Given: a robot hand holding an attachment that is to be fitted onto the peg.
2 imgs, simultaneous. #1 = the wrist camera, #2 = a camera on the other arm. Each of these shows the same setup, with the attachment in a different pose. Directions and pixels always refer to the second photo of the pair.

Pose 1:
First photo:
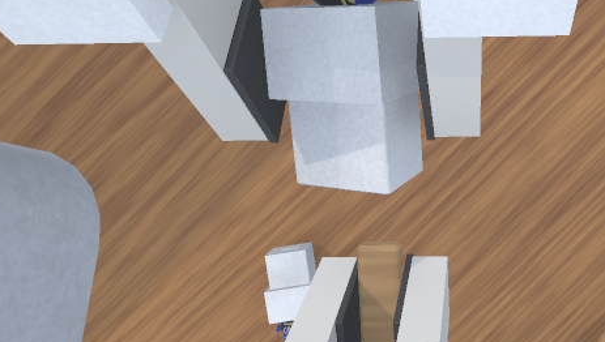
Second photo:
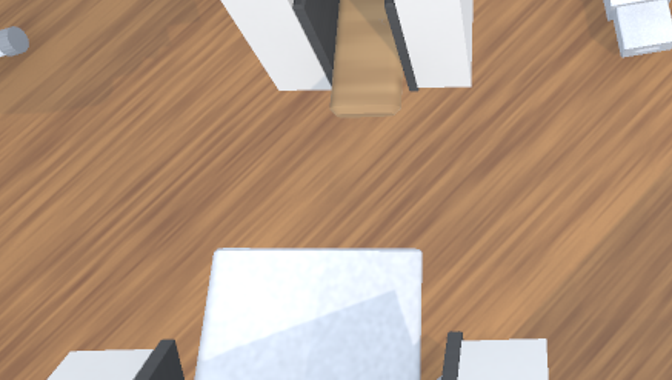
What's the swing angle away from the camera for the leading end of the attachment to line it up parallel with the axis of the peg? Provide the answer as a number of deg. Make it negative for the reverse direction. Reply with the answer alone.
-3.3
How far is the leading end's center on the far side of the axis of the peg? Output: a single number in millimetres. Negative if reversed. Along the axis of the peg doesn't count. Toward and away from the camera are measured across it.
-16.1
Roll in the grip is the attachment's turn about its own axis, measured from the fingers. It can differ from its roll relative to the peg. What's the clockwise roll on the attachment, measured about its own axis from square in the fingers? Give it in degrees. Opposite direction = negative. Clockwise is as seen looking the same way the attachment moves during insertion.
22.6
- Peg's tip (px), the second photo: [365, 115]
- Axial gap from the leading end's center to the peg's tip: 21.3 mm

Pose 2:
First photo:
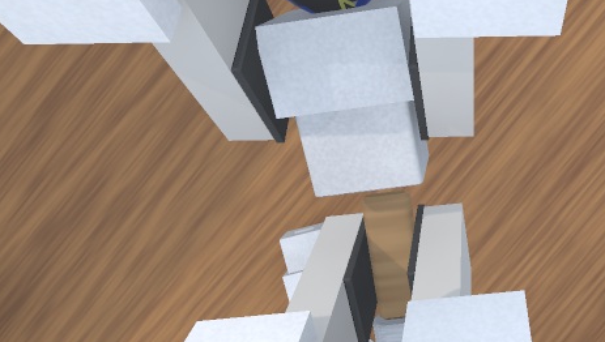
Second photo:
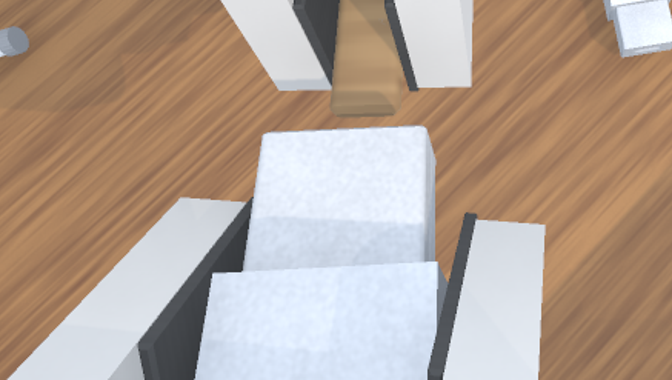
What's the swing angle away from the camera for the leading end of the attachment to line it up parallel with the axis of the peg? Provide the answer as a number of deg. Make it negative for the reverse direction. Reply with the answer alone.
-6.5
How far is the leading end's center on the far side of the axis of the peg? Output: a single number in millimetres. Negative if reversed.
-5.5
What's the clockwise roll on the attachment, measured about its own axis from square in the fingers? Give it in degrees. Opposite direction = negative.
1.8
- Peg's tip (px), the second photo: [365, 115]
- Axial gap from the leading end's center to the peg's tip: 6.0 mm

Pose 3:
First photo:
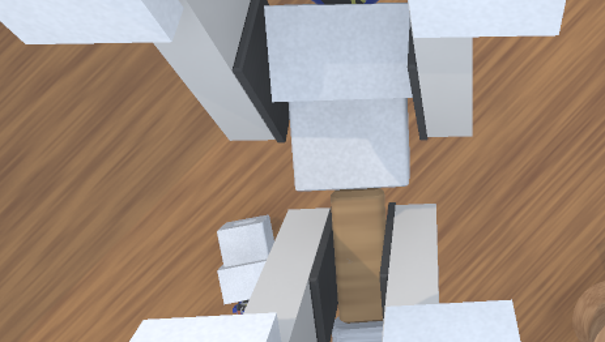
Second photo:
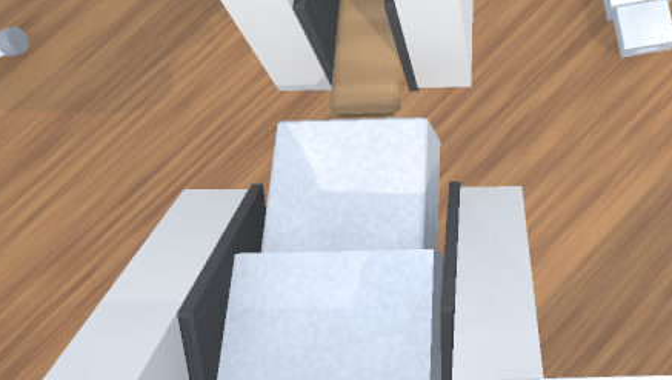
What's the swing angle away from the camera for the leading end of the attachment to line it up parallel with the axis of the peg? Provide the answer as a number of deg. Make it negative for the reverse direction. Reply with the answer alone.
0.3
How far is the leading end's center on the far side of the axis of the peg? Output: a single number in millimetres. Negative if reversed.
-0.1
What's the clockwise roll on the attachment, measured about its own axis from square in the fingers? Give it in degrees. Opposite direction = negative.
-4.9
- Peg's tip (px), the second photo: [365, 115]
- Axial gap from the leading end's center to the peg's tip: 2.5 mm
